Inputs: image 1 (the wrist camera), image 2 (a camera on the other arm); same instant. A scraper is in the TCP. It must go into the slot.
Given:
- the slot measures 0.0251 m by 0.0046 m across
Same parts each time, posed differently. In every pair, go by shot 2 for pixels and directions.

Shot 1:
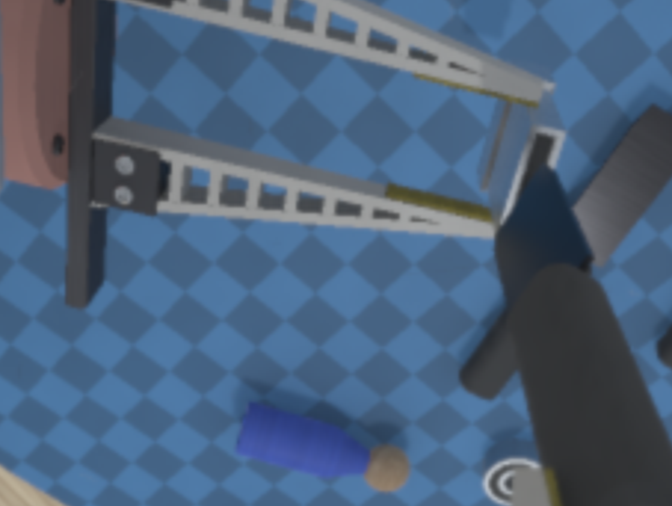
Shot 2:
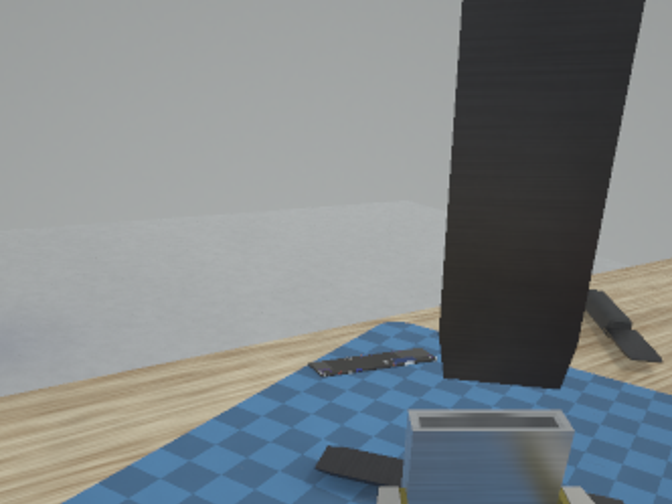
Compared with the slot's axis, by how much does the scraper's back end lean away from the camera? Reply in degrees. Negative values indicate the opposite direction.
1

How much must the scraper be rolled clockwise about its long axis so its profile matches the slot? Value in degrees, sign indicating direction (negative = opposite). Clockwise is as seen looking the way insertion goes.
-17
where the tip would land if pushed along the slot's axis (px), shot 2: (493, 428)

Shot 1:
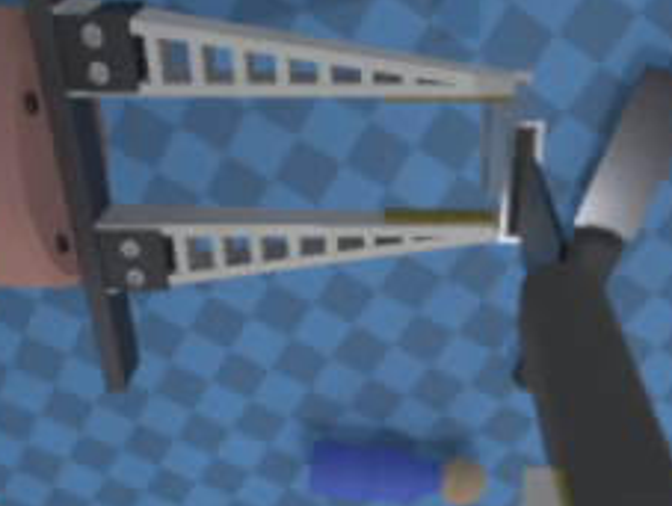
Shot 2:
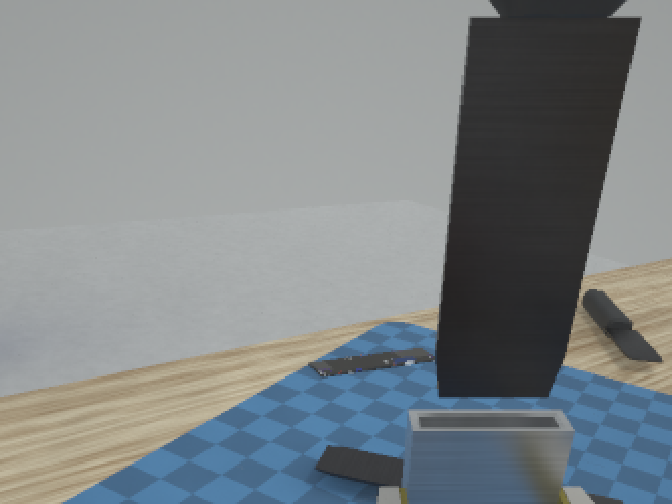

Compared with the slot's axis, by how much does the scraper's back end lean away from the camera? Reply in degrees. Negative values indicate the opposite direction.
0

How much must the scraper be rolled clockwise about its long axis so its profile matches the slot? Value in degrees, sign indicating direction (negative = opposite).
0
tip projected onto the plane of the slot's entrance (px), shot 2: (488, 420)
